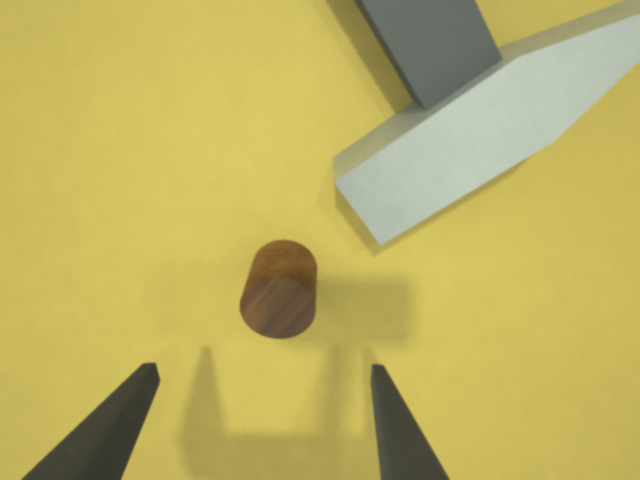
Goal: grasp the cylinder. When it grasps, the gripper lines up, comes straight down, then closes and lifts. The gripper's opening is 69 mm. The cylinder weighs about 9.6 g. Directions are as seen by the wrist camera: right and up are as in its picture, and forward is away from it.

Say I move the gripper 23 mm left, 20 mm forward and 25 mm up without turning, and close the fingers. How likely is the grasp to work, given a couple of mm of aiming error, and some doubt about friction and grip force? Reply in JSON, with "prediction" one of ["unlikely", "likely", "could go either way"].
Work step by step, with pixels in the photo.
Open fingertips: (117, 287) and (301, 288)
Their height above the table: 18 mm
Way in: a finger hits the cylinder at (306, 312).
Answer: {"prediction": "unlikely"}

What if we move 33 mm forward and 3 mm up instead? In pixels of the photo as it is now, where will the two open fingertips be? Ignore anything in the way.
(191, 337) and (360, 338)

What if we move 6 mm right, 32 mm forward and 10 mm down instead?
(204, 369) and (374, 371)

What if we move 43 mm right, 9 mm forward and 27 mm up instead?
(292, 284) and (492, 285)

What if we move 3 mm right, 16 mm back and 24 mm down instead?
(145, 475) and (387, 478)

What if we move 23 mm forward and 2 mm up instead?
(182, 345) and (363, 346)

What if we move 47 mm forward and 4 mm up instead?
(201, 328) and (357, 329)
